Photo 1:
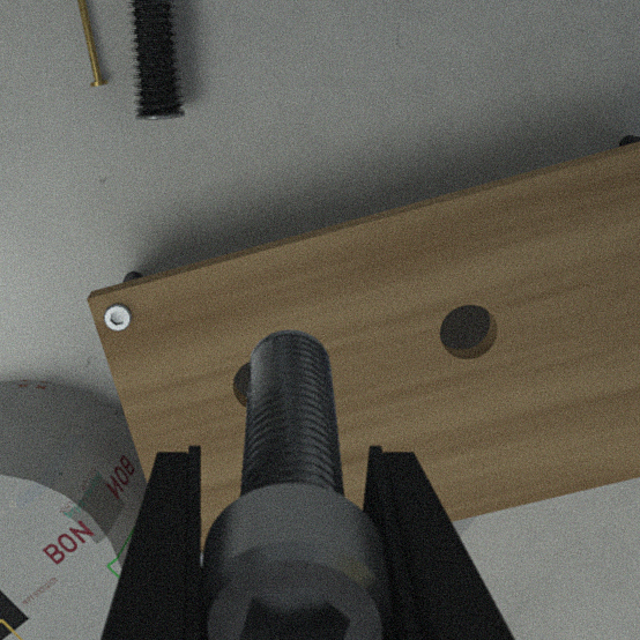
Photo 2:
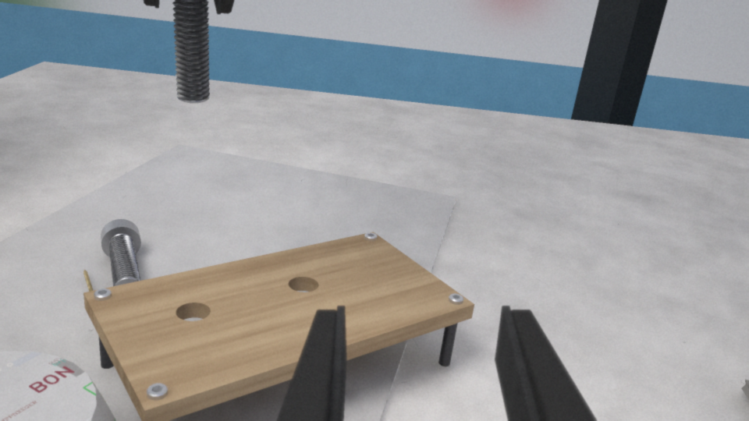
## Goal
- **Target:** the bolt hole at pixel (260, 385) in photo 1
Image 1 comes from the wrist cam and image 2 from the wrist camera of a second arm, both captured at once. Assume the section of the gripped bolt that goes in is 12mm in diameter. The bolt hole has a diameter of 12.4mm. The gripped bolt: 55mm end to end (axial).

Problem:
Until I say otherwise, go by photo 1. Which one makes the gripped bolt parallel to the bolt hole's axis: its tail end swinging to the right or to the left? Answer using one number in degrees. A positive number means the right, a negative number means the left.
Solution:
+2
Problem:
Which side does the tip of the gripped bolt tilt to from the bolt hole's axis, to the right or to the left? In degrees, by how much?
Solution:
Right, 2 deg
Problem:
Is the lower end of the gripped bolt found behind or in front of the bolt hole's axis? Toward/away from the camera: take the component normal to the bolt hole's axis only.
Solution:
In front
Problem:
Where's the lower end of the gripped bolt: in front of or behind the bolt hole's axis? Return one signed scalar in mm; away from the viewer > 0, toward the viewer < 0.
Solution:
-29.4
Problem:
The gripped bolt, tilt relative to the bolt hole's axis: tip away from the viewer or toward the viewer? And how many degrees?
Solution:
Toward, 7 deg
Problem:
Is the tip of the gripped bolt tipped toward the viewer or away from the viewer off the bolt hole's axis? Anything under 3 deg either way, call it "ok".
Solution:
Toward
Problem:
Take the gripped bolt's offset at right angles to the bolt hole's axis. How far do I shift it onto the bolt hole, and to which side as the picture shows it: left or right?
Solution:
5.3 mm to the left
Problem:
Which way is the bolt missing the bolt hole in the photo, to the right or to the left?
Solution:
It's missing it to the right.
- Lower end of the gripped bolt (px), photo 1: [290, 365]
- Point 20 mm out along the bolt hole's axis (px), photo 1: [262, 420]
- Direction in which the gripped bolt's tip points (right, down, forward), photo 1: [0.07, -0.39, 0.92]
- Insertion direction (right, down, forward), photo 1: [0.04, -0.26, 0.96]
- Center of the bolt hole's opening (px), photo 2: [193, 311]
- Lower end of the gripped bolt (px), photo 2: [193, 97]
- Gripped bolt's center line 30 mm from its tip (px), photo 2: [191, 14]
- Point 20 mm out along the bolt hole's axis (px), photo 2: [192, 264]
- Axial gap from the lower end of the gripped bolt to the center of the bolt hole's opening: 72.6 mm
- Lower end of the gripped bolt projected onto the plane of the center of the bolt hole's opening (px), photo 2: [194, 271]
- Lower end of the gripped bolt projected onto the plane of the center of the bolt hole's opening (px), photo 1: [276, 254]
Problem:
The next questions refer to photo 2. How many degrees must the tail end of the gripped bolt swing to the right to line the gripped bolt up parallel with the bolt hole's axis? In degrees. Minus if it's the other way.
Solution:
+1
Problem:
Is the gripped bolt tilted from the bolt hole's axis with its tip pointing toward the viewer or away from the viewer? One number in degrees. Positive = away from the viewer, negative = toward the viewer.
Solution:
+8
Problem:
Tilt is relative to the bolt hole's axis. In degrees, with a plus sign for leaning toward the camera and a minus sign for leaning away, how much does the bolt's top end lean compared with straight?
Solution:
+8°
